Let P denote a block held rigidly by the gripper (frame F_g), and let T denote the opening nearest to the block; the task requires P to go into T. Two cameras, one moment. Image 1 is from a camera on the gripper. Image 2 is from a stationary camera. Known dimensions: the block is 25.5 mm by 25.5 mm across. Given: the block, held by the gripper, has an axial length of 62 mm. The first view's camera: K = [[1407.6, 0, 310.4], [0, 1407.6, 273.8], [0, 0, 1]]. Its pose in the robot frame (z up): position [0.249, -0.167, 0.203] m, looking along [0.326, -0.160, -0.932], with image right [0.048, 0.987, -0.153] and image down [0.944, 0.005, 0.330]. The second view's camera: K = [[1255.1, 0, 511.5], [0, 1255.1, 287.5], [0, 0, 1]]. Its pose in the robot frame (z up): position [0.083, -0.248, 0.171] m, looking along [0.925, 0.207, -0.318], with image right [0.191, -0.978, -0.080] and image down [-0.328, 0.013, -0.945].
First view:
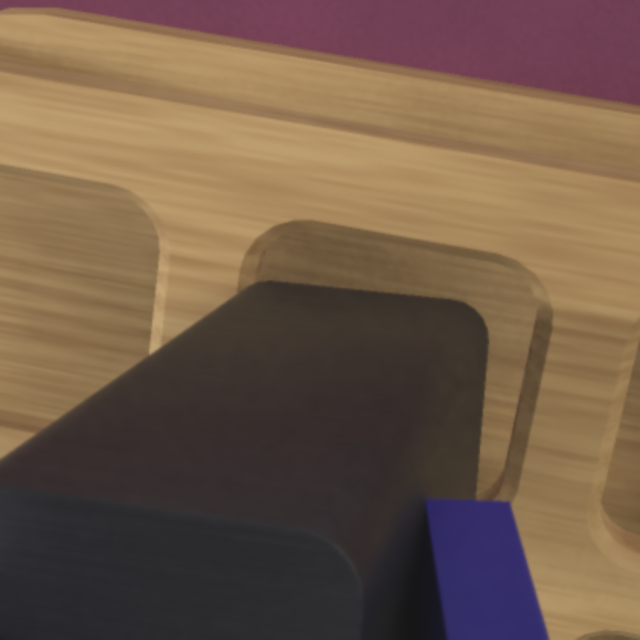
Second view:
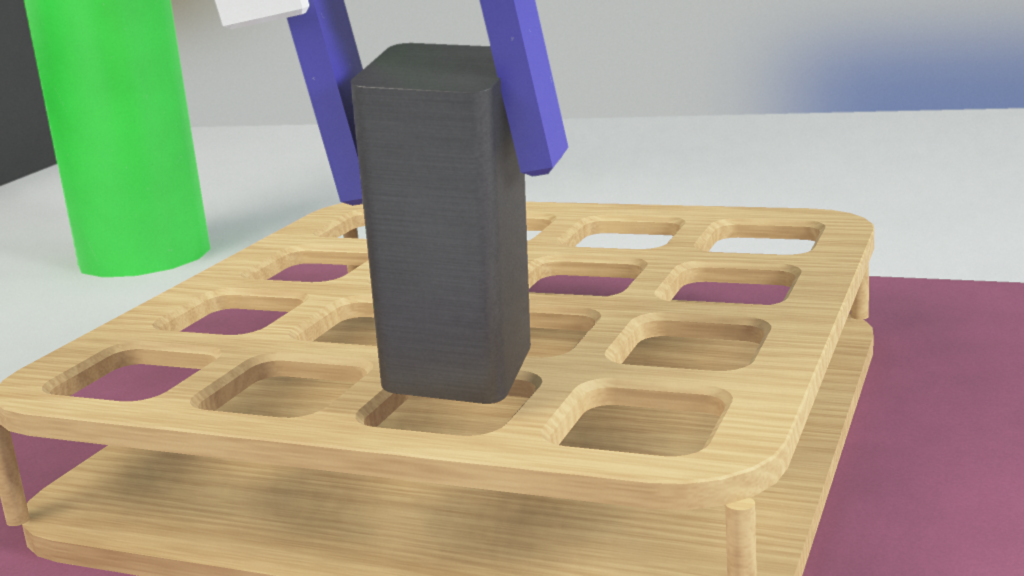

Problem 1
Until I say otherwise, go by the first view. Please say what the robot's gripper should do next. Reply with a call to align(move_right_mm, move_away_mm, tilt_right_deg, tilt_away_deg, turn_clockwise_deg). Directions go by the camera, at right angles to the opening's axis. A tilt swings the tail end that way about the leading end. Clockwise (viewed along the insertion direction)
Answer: align(1.7, -1.1, 6, 7, 6)
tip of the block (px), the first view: (352, 415)
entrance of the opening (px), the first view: (380, 382)
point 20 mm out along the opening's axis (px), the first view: (356, 471)
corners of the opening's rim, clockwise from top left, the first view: (259, 224), (548, 277), (494, 532), (226, 478)
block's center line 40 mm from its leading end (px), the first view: (240, 570)
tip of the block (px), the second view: (457, 364)
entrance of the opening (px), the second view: (450, 397)
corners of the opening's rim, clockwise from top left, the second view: (352, 421), (417, 365), (543, 375), (489, 434)
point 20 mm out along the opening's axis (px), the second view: (440, 304)
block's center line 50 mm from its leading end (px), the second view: (441, 129)
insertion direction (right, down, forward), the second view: [0.08, 0.94, 0.32]
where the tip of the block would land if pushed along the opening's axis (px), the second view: (460, 396)
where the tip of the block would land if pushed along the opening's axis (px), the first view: (361, 387)
